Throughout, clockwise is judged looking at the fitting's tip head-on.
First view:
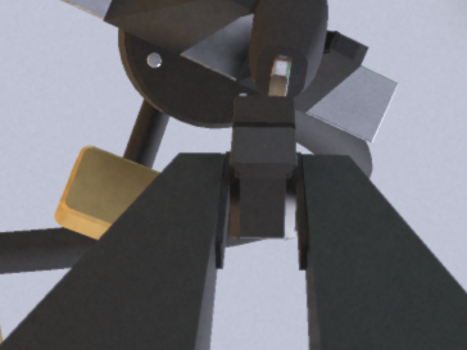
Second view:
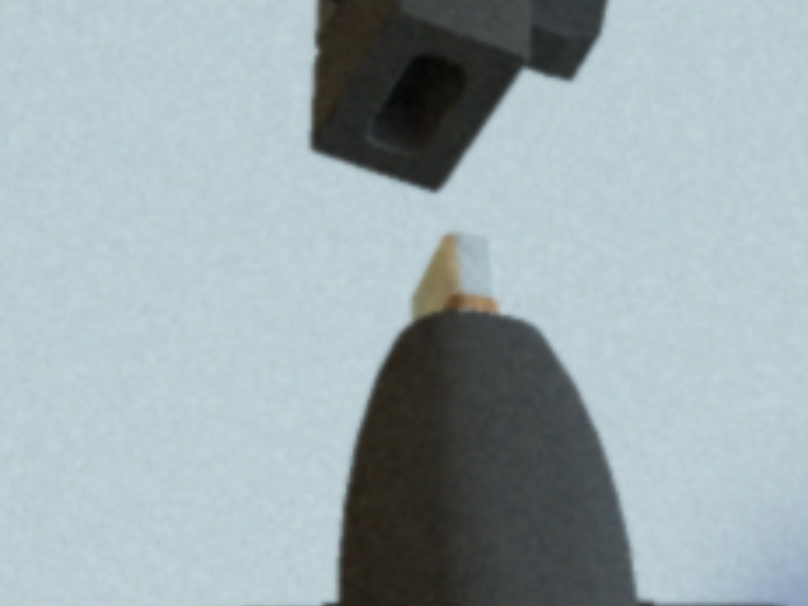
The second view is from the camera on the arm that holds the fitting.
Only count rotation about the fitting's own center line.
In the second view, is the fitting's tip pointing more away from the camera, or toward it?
Away
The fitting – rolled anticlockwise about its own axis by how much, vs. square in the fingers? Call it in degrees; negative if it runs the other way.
21.0
